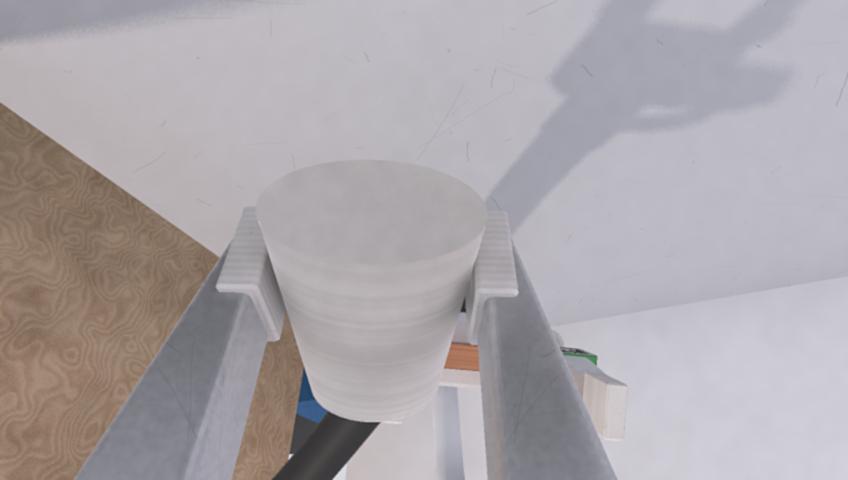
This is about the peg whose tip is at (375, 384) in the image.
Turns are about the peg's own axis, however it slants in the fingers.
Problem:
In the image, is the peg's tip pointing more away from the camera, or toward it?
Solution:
away

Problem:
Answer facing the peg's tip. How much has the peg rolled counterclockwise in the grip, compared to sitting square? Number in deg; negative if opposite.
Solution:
-2
